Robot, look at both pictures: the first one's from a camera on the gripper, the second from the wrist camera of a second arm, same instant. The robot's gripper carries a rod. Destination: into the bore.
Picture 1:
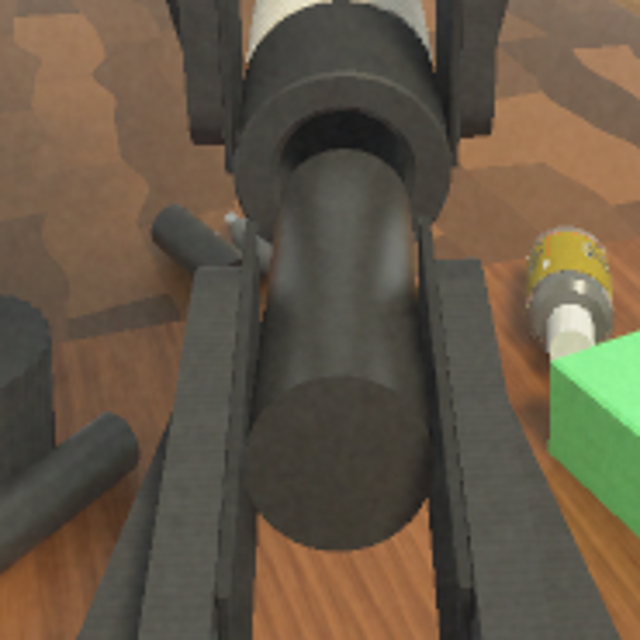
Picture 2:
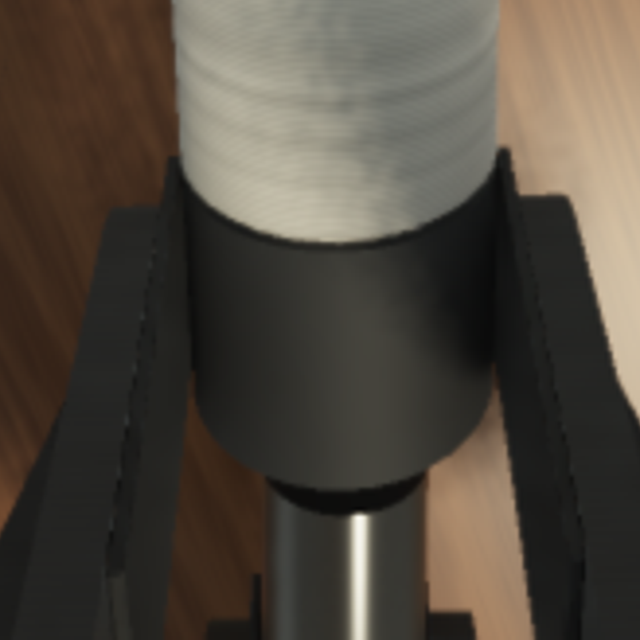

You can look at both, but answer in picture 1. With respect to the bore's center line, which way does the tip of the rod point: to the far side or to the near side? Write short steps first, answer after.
Tip at (344, 212)
30 mm back along its center line: (340, 383)
If it were straight, that would be at (350, 419)
The difference has a component of 35.0 px to the near side
At about 11.08 px/mm, that's 35.0 / 11.08 = 3.2 mm
Its rear end leans asin(3.2 / 30) = 6° that way, so its tip points to the far side
=> far side
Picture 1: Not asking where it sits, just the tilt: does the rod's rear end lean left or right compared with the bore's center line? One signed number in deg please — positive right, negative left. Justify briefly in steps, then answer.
Tip at (344, 212)
30 mm back along its center line: (340, 383)
If it were straight, that would be at (350, 419)
The difference has a component of 8.2 px left
At about 12.85 px/mm, that's 8.2 / 12.85 = 0.6 mm
Its rear end leans asin(0.6 / 30) = 1° that way, so its tip points right
=> -1
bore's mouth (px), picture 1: (342, 174)
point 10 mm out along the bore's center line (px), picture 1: (344, 225)
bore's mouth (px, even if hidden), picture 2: (343, 375)
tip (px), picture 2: (344, 456)
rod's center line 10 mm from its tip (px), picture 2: (344, 566)
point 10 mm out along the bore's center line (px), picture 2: (345, 479)
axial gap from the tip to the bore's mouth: 7.7 mm
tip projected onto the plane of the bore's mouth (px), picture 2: (343, 375)
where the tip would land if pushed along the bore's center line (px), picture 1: (342, 173)
